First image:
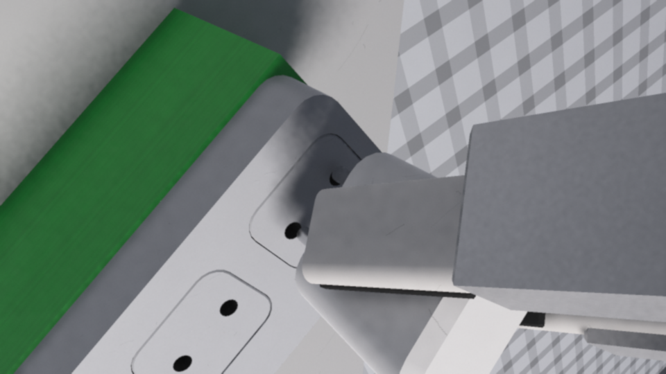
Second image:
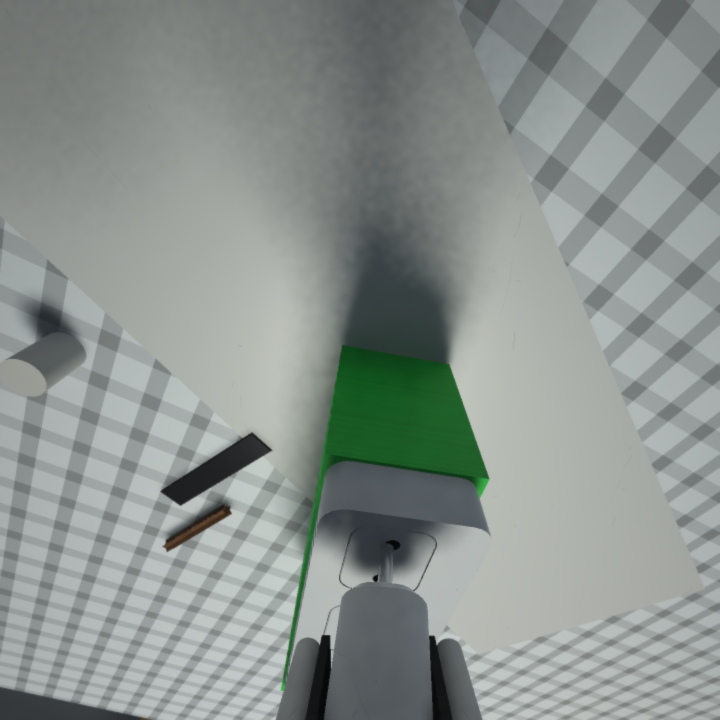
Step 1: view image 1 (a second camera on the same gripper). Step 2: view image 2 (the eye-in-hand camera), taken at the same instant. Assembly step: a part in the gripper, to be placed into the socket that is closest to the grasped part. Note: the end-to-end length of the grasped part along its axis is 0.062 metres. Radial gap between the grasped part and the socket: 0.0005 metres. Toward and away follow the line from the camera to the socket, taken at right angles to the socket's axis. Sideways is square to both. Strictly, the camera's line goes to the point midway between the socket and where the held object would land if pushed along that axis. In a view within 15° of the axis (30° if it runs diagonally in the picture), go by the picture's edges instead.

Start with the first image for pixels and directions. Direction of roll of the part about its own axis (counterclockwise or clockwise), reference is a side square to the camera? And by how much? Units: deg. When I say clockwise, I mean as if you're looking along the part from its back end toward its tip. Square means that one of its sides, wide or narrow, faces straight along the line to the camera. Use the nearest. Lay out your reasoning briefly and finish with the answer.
Across its tip, its midline runs from (299, 239) to (341, 166)
Square to the camera, that would run from (294, 237) to (345, 169)
So it's rolled about 8° counterclockwise
Final answer: 8 degrees counterclockwise

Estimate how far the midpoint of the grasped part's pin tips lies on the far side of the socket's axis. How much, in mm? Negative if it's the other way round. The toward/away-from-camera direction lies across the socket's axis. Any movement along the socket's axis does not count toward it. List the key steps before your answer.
The first image: tip at (320, 203), socket at (315, 203)
The second image: tip at (386, 564), socket at (385, 562)
Let g be the gap along the axis, d the offset away from the first image's camera, and s the offset downward in the first image
s ≈ -1.0 mm
In the first image it looks 1.0 mm out along the axis: 0.67 g + 0.74 d = 1.0
In the second image it looks 0.2 mm across the axis (right is positive): 0.98 d - 0.18 s = 0.2
Solving: g = 1.5 mm, d = 0.0 mm
Final answer: 0.0

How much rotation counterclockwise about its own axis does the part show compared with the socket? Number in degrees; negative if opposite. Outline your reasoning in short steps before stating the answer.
Across its tip, its midline runs from (299, 239) to (341, 166)
Matched to the socket, that would run from (293, 236) to (347, 170)
So it's rolled about 12° counterclockwise
Final answer: +12

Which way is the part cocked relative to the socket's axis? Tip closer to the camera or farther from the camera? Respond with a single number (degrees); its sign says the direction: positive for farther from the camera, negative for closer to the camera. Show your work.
If it were straight, the part would be seen about 42° from end-on
It's seen about 38° from end-on
Its back end leans 42 - 38 = 4° closer to the camera, so its tip points farther from the camera
Final answer: +4
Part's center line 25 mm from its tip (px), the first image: (372, 241)
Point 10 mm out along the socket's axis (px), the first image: (335, 219)
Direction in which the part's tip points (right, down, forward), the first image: [-0.51, -0.35, 0.79]
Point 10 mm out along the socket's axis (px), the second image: (386, 593)
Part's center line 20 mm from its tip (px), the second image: (383, 630)
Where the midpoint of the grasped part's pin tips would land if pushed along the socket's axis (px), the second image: (386, 560)
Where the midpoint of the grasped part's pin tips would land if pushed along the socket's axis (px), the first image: (317, 201)
